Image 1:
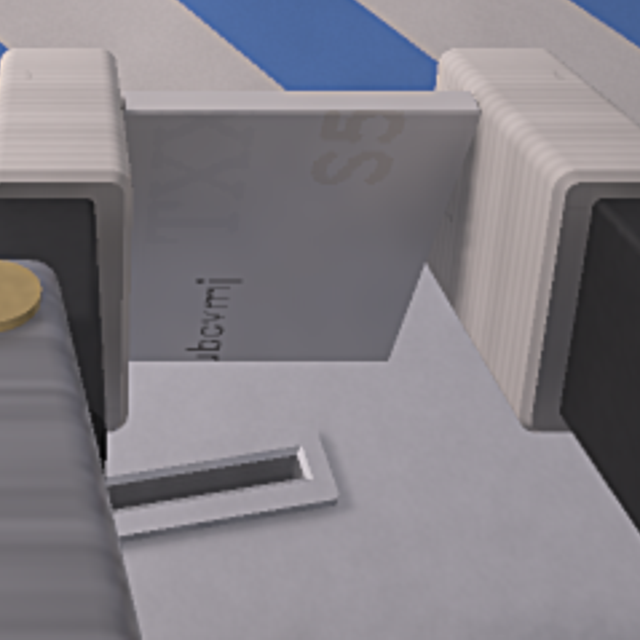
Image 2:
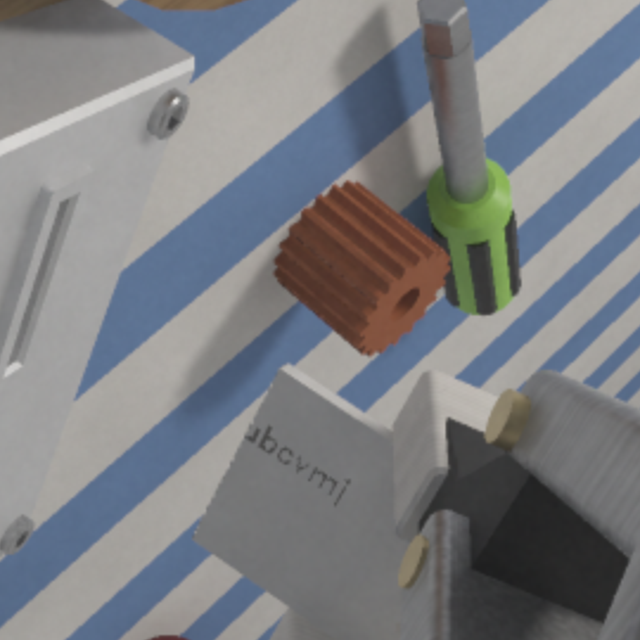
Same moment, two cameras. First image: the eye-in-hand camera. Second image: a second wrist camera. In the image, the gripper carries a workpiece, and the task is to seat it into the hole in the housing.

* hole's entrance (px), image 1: (192, 481)
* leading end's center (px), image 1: (247, 351)
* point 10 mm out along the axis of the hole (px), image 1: (200, 436)
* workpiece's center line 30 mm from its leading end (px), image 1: (295, 119)
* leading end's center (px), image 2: (237, 452)
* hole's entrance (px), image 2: (40, 288)
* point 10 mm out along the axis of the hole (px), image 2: (110, 335)
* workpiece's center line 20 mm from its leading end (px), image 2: (390, 556)
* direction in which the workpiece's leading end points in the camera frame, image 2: [-0.83, -0.53, 0.19]
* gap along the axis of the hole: 29.6 mm
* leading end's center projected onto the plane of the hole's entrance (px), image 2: (24, 308)
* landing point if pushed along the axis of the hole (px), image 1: (215, 500)
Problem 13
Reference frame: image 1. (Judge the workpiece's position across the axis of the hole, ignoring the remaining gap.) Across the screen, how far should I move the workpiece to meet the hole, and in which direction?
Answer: 2.7 mm to the left
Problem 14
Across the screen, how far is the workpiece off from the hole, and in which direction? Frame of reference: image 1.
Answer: 2.7 mm to the right
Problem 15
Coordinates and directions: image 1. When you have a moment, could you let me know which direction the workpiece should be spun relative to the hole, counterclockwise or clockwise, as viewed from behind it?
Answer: Counterclockwise
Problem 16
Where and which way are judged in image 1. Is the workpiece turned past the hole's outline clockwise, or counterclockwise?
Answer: clockwise
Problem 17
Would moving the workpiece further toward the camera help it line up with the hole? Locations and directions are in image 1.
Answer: No
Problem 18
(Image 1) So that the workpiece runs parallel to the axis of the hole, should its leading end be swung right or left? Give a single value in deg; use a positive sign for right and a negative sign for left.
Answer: 0
